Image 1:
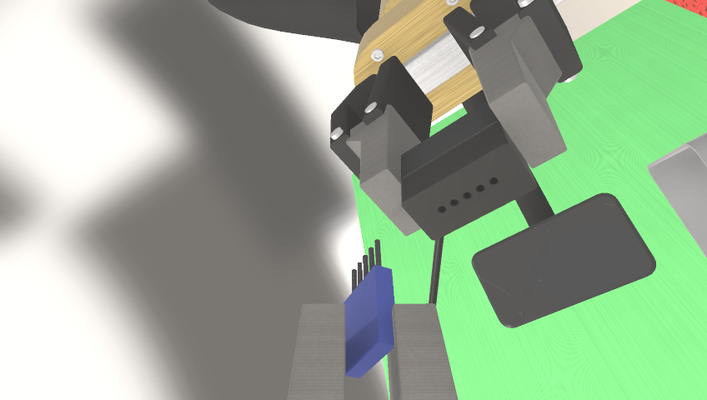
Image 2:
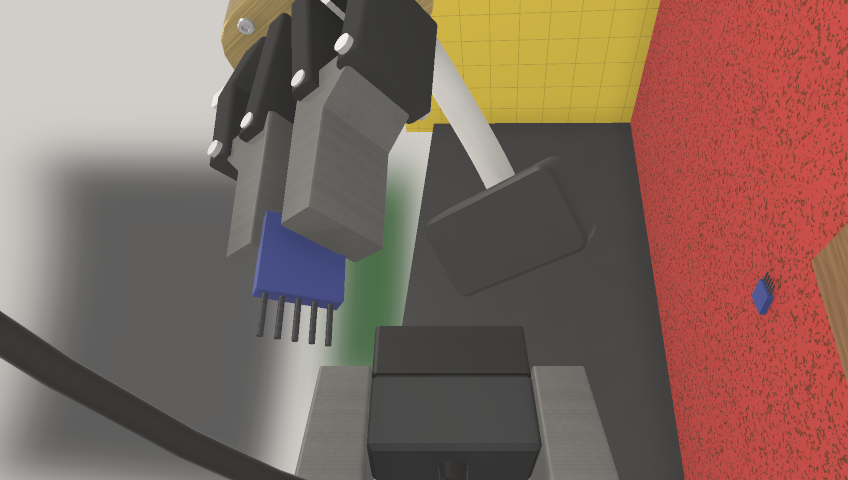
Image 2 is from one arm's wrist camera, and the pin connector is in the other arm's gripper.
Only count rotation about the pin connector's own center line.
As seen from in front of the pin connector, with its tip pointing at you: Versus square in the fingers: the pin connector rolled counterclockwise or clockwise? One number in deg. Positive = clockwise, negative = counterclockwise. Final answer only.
-24

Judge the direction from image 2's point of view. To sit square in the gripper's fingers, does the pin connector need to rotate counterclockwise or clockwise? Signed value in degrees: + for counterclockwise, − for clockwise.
-24

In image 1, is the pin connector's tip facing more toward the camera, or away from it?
away

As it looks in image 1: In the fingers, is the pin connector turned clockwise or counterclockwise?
clockwise
